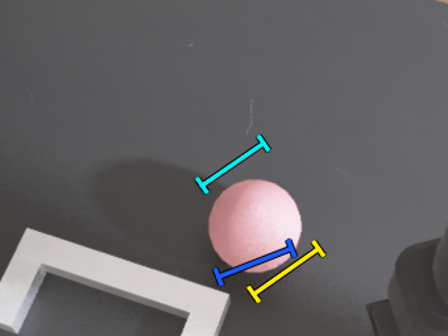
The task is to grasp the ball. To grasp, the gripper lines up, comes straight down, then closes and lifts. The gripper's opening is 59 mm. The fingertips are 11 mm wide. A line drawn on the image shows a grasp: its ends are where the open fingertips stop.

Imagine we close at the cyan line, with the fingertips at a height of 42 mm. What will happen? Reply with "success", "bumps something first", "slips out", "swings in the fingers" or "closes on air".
closes on air
